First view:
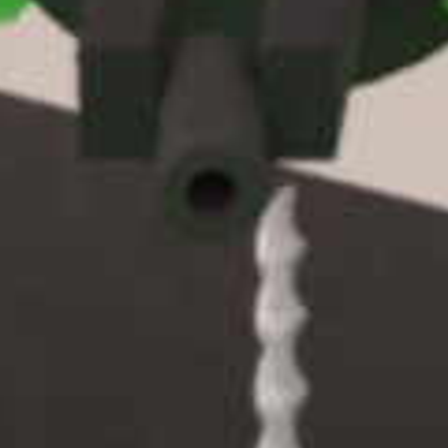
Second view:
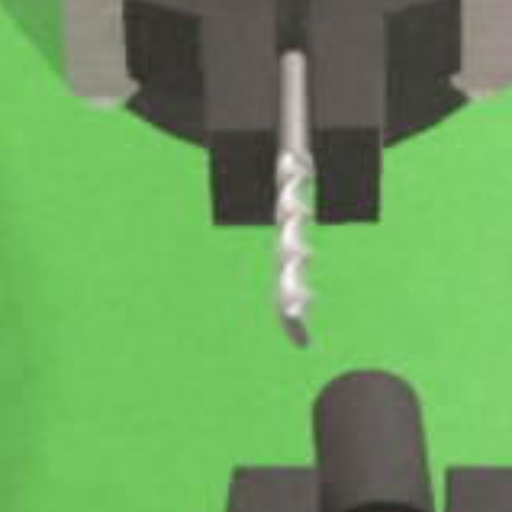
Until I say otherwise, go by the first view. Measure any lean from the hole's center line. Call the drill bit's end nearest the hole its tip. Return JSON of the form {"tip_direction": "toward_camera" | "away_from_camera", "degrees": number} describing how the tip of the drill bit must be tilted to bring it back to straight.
{"tip_direction": "away_from_camera", "degrees": 7}

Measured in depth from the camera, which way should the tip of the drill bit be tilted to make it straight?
Away from the camera

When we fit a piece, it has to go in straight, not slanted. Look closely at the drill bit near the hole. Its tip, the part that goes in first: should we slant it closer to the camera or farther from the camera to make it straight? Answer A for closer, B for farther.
B

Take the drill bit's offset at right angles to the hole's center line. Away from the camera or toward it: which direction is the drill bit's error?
Toward the camera.

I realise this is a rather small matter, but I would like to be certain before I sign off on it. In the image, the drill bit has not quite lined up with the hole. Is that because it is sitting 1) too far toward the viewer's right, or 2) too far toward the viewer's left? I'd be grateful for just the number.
1

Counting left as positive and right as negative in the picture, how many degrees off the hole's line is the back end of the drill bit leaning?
2°
